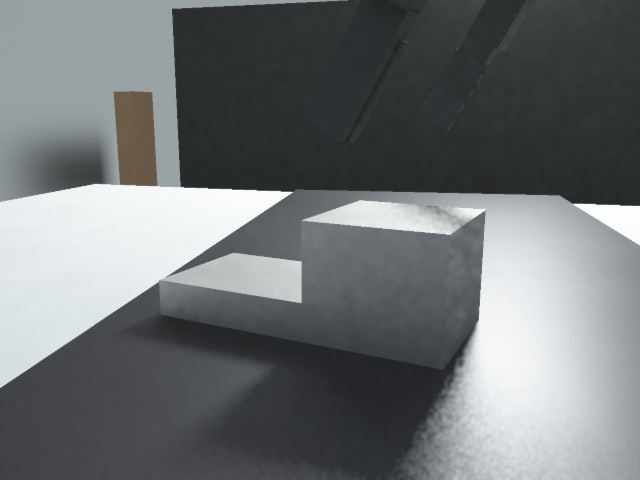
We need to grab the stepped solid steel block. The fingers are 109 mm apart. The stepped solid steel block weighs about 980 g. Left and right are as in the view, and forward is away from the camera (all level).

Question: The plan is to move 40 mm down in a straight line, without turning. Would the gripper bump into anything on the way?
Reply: Yes
